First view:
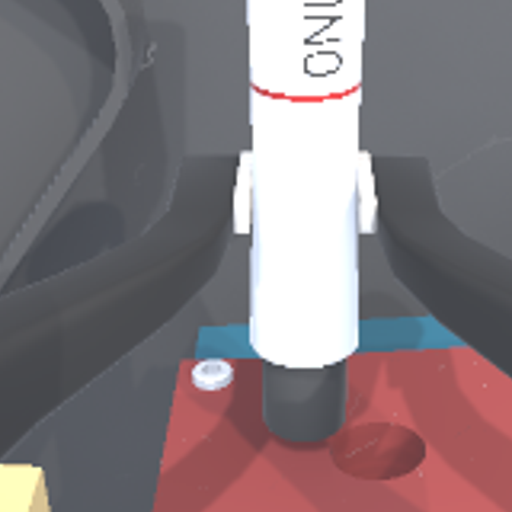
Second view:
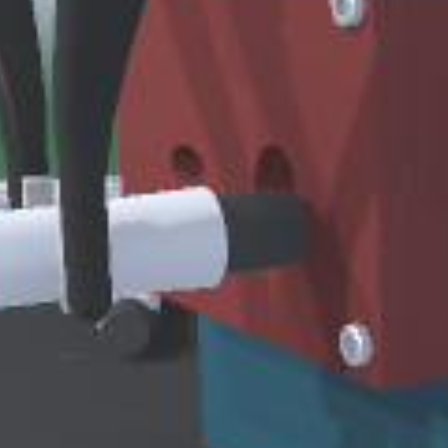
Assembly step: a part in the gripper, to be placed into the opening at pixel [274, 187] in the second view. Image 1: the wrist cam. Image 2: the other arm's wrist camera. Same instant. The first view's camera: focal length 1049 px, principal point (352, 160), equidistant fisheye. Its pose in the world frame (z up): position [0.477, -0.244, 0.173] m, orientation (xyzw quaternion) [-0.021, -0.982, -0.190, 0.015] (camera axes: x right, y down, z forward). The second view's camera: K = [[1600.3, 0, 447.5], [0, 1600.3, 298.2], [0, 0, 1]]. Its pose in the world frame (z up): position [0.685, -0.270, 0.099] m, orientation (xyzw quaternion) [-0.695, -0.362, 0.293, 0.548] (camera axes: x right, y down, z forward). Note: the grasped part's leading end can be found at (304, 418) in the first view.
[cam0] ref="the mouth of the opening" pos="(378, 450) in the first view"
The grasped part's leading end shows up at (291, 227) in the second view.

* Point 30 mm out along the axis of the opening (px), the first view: (372, 253)
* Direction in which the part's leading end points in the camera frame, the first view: [-0.02, 0.93, 0.38]
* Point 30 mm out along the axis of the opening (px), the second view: (86, 208)
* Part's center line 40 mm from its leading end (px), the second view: (20, 257)
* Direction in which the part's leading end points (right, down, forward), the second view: [0.86, -0.12, 0.50]
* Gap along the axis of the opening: 0.3 cm
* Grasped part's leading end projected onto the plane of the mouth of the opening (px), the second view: (307, 225)
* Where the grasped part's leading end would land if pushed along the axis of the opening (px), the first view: (305, 434)
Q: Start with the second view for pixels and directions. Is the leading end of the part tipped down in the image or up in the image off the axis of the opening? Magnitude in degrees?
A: Down, 1°
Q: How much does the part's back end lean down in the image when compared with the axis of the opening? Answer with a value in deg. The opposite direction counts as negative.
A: -1
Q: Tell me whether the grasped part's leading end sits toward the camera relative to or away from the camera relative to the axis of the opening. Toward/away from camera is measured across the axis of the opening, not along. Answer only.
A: Toward
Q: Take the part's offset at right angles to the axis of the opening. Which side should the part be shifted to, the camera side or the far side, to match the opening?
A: The far side, 9 mm.
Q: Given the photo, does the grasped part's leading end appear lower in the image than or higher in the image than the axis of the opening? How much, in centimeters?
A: Lower, 0.6 cm
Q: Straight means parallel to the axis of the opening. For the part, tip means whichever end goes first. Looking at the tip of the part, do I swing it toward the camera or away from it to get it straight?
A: Away
